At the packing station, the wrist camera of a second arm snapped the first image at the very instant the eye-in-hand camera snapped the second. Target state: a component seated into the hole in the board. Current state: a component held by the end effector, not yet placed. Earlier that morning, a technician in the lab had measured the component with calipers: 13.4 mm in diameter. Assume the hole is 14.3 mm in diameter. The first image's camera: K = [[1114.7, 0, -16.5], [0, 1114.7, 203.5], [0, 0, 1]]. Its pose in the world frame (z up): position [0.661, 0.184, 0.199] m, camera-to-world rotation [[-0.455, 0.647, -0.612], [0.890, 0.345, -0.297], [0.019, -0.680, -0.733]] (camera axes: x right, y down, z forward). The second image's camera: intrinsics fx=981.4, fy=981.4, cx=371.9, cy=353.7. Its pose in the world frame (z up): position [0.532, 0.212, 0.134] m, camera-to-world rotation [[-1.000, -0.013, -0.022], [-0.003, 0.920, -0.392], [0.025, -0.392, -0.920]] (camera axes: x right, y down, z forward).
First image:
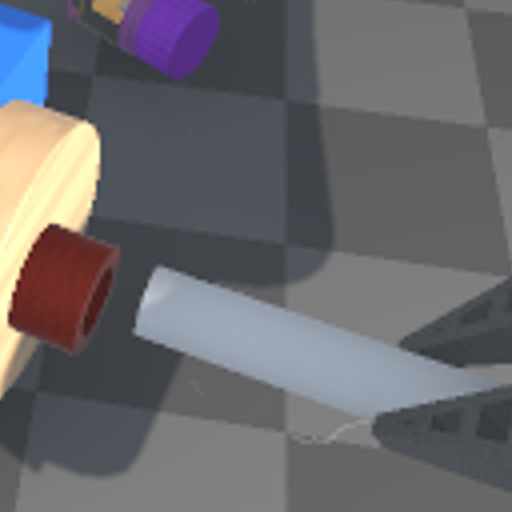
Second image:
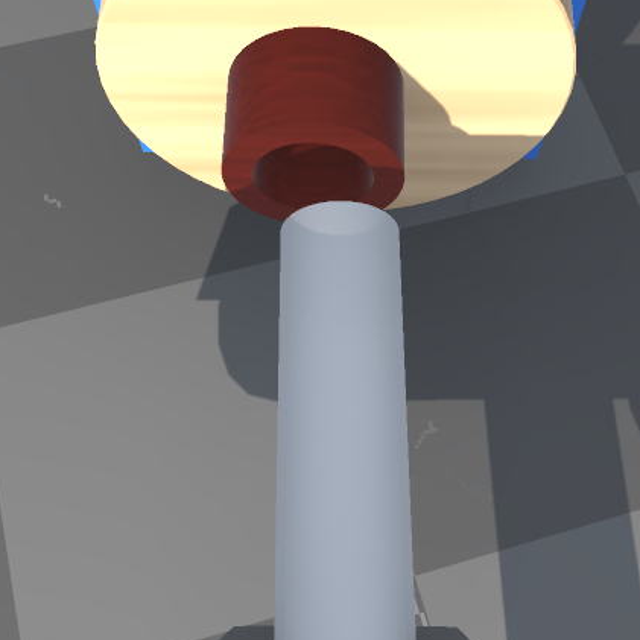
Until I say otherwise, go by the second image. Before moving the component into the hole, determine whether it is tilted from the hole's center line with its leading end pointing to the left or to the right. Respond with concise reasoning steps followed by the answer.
Leading end at (339, 234)
30 mm back along its center line: (343, 490)
If it were straight, that would be at (335, 492)
The difference has a component of 7.8 px to the right
At about 9.92 px/mm, that's 7.8 / 9.92 = 0.8 mm
Its tail end leans asin(0.8 / 30) = 2° that way, so its leading end points to the left
=> Left
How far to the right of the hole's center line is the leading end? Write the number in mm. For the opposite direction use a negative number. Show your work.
Leading end at (339, 234), hole at (313, 178)
Gap along the axis ≈ 8.5 mm
Pushed straight in, it lands at (341, 170)
Its miss has a component of 27.5 px to the right
Scale that way ≈ 8.54 px/mm
Offset = 27.5 / 8.54 = 3.2 mm
=> 3.2
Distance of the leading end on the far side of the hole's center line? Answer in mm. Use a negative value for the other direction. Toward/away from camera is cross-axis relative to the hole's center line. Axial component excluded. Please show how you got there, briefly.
The second image: leading end at (339, 234), hole at (313, 178)
The first image: leading end at (147, 300), hole at (97, 301)
Let g be the gap along the axis, d the offset away from the second image's camera, and s the offset to the right in the second image
s ≈ 3.2 mm
In the second image it looks 6.1 mm out along the axis: 0.84 g + 0.55 d - 0.01 s = 6.1
In the first image it looks -3.6 mm across the axis (down is positive): 0.63 d - 0.78 s = -3.6
Solving: g = 8.4 mm, d = -1.8 mm
=> -1.8
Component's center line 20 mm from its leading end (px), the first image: (253, 338)
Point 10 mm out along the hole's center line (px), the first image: (147, 322)
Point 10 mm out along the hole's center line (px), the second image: (311, 252)
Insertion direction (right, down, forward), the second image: [0.00, -0.92, 0.39]
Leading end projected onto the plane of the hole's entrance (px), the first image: (105, 283)
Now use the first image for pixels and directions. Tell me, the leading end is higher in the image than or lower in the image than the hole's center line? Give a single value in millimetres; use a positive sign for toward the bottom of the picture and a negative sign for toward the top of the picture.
-3.6
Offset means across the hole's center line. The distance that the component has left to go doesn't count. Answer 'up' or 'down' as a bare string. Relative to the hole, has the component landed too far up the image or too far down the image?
up
